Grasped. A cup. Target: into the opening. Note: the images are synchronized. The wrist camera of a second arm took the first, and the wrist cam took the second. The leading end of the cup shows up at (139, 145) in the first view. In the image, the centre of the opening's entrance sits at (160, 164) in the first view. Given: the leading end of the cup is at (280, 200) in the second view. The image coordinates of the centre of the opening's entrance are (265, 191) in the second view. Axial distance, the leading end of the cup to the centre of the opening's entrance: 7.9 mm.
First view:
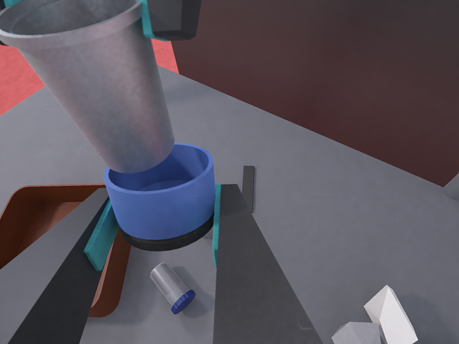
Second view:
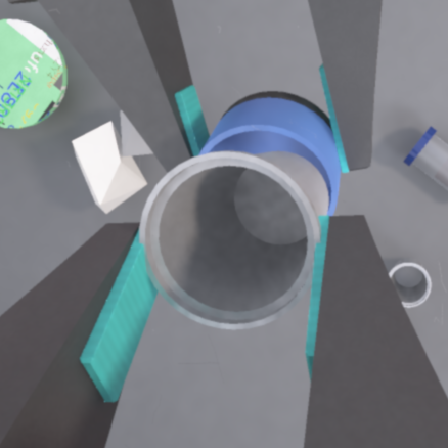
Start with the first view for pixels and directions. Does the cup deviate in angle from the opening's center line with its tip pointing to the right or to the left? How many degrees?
right, 9°
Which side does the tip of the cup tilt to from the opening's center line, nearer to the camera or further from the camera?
further
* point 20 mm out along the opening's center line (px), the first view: (149, 107)
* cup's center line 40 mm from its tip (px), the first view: (77, 13)
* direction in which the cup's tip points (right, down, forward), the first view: [0.07, 0.63, 0.77]
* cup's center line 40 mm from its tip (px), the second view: (232, 240)
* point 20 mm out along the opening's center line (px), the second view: (250, 236)
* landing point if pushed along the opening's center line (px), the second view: (284, 184)
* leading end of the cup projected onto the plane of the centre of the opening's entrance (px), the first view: (143, 166)
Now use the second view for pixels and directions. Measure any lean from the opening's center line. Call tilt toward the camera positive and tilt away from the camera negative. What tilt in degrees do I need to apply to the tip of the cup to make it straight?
+19°
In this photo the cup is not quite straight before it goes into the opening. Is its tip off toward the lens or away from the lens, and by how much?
Away from the lens, 19°
